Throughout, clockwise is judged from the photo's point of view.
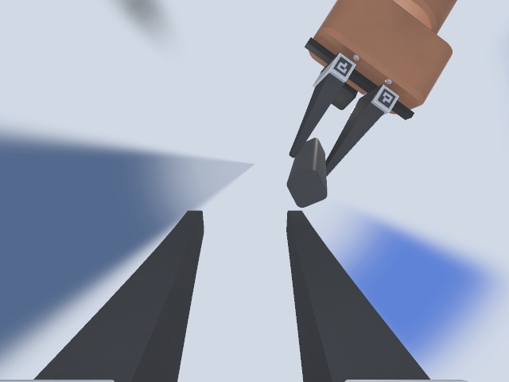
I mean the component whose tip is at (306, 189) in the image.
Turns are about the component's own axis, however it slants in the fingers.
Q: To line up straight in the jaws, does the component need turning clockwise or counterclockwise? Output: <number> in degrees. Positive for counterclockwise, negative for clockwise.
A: 28
